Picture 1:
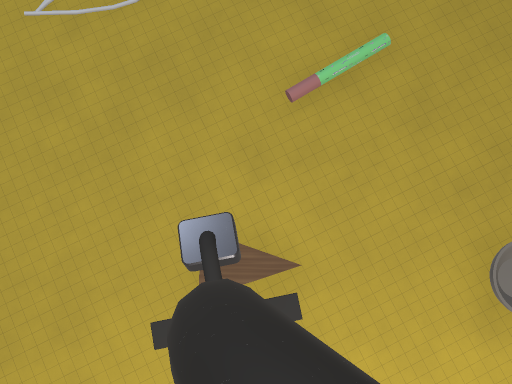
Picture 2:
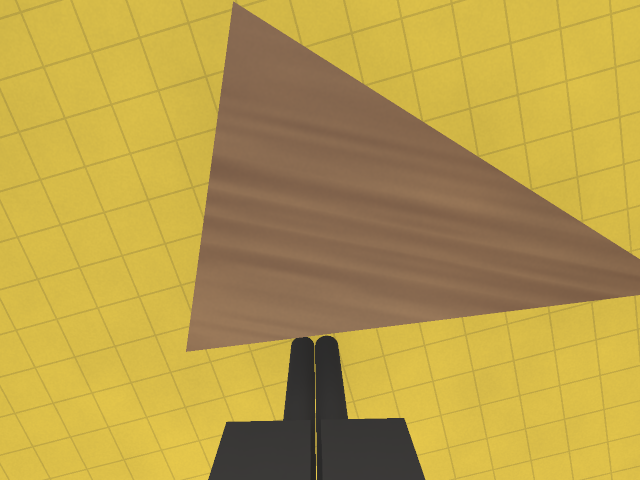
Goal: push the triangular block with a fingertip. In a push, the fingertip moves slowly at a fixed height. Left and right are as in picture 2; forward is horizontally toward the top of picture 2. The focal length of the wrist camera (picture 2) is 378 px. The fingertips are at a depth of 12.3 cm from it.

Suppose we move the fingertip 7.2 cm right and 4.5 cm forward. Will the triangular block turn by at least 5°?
Yes
